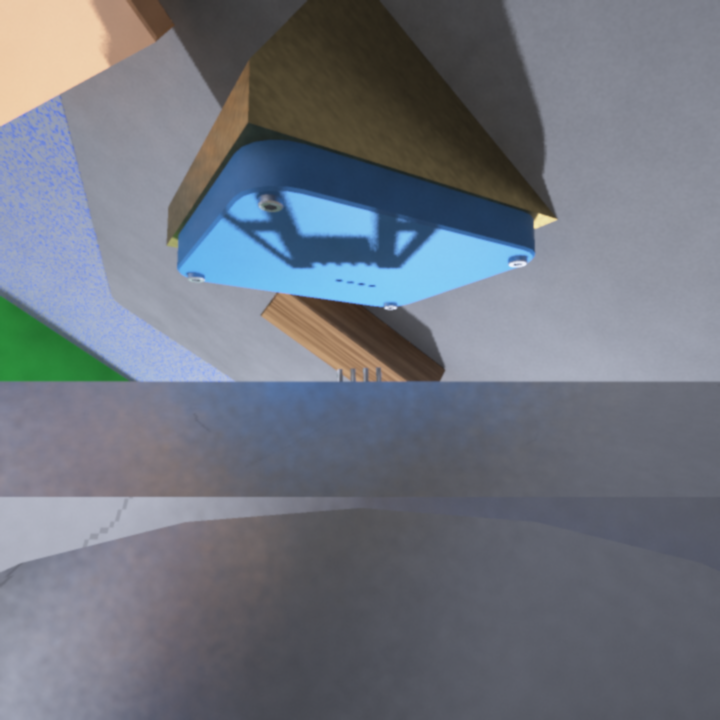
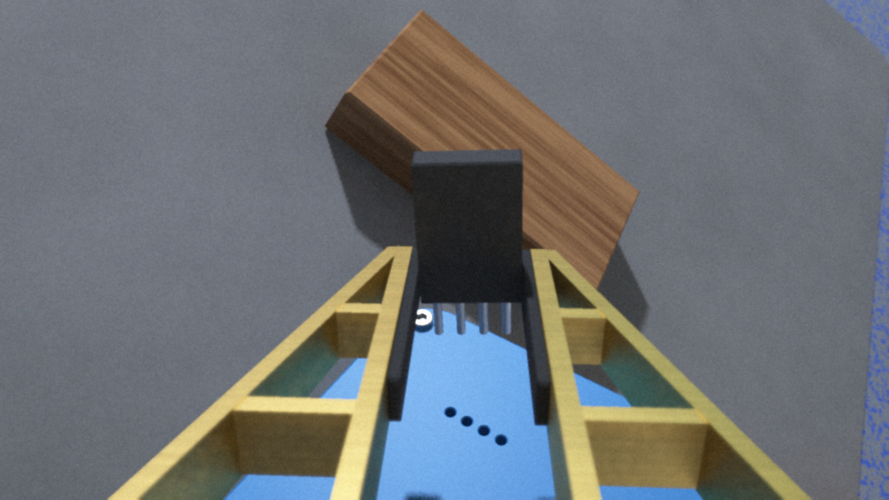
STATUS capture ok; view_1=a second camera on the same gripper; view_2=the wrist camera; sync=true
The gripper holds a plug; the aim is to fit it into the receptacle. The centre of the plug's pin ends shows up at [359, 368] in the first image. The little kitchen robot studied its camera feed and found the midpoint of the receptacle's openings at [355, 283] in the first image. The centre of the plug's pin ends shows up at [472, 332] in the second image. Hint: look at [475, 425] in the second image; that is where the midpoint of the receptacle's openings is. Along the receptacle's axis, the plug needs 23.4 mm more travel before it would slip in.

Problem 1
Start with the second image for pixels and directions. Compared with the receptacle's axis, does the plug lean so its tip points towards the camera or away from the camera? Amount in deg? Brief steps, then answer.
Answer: If it were straight, the plug would be seen about 41° from end-on
It's seen about 52° from end-on
Its back end leans 52 - 41 = 11° away from the camera, so its tip points towards the camera
Answer: towards, 11 degrees

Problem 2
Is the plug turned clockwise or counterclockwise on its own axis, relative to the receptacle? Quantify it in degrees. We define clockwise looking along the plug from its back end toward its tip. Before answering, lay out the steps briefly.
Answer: Across its tip, its midline runs from [435, 332] to [510, 331]
Matched to the receptacle, that would run from [441, 320] to [505, 344]
So it's rolled about 31° counterclockwise
Answer: counterclockwise, 31 degrees

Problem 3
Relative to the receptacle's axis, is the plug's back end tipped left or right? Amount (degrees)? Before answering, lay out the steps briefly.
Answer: Tip at [472, 332]
30 mm back along its center line: [466, 156]
If it were straight, that would be at [476, 180]
The difference has a component of 10.5 px left
At about 7.55 px/mm, that's 10.5 / 7.55 = 1.4 mm
Its back end leans asin(1.4 / 30) = 3° that way, so its tip points right
Answer: left, 3 degrees

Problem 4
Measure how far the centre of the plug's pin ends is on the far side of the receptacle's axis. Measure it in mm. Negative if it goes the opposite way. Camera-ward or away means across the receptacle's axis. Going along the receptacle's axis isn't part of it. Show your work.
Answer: The second image: tip at [472, 332], receptacle at [475, 425]
The first image: tip at [359, 368], receptacle at [355, 283]
Let g be the gap along the axis, d the offset away from the second image's camera, and s the offset to the right in the second image
s ≈ -0.9 mm
In the second image it looks 14.3 mm out along the axis: 0.56 g + 0.83 d + 0.01 s = 14.3
In the first image it looks 22.9 mm out along the axis: 0.96 g + 0.27 d = 22.9
Solving: g = 23.5 mm, d = 1.4 mm
Answer: 1.4
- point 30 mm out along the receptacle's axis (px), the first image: [355, 392]
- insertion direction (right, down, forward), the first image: [0.00, -0.99, 0.12]
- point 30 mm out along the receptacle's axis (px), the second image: [479, 311]
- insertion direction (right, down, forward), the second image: [0.01, 0.73, 0.68]
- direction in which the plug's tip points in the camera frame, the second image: [0.04, 0.85, 0.52]
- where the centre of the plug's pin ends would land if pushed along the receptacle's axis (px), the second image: [470, 418]
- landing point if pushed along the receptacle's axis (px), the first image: [359, 284]
